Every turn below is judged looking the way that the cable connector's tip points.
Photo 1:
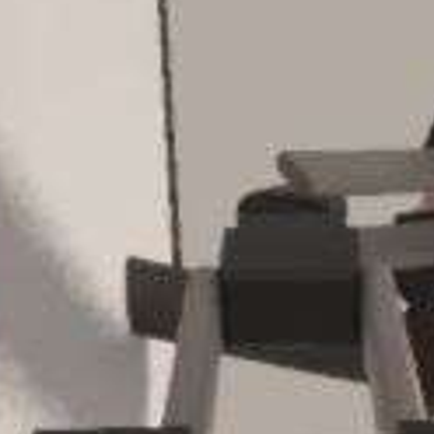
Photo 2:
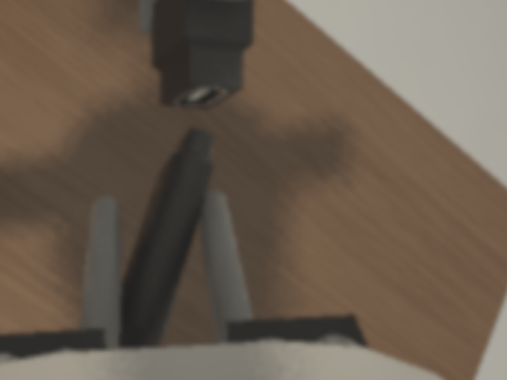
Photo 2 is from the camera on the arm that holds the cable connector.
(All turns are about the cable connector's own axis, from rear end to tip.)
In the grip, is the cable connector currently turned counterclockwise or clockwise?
Clockwise
